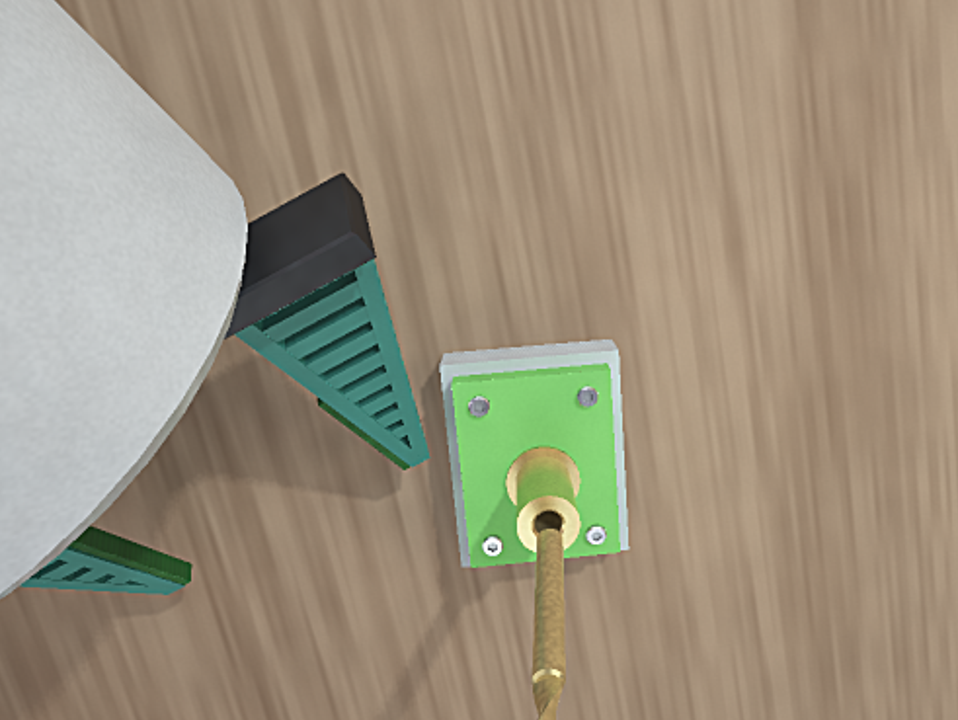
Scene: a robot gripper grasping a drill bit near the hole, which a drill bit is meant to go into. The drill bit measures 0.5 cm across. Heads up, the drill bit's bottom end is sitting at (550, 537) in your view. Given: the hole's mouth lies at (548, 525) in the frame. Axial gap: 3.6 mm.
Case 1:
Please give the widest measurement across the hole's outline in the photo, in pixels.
29

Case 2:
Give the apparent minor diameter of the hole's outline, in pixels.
26

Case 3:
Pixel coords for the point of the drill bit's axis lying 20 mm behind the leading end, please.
(549, 619)

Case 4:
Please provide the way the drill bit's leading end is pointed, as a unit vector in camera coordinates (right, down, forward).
[-0.01, -0.35, 0.94]

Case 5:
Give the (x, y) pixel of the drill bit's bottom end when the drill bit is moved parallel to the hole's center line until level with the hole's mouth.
(548, 528)

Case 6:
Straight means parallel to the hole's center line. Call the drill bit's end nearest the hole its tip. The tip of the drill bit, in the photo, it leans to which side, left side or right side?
right

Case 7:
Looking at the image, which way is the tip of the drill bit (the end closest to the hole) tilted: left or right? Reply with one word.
right

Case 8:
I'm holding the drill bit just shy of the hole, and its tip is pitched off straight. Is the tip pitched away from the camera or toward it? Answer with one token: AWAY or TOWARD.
TOWARD

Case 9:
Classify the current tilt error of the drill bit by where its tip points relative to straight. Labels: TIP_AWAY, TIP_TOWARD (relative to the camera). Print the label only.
TIP_TOWARD

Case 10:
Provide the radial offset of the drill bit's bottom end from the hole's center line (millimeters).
1
